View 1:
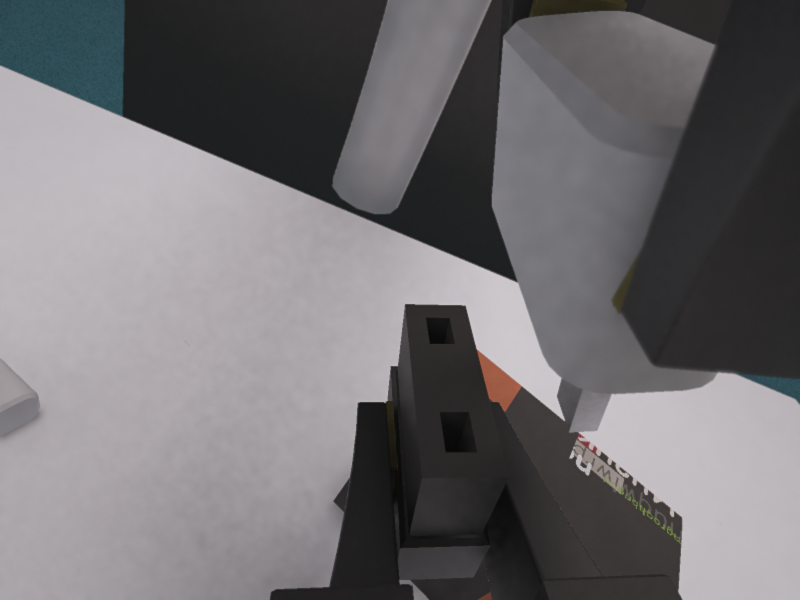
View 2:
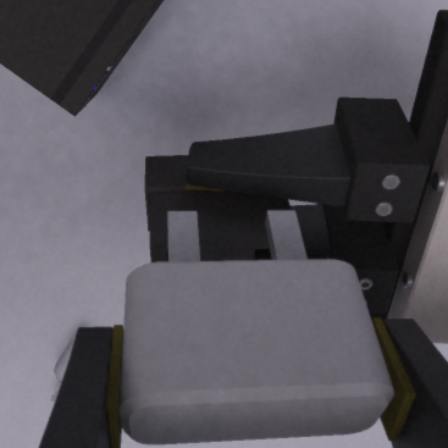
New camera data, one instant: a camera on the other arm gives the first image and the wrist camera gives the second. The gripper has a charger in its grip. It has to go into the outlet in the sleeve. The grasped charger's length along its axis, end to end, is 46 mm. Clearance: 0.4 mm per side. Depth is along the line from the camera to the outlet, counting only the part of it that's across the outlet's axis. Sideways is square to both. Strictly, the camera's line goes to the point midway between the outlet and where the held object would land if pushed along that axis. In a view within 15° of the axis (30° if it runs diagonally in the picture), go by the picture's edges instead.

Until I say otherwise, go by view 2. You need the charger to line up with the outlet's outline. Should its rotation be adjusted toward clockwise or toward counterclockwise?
It should be adjusted toward counterclockwise.
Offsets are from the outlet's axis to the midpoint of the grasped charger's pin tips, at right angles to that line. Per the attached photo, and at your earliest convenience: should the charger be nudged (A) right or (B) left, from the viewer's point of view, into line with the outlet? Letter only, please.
B
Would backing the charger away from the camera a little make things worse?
No
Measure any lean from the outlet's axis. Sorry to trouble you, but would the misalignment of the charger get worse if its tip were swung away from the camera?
No
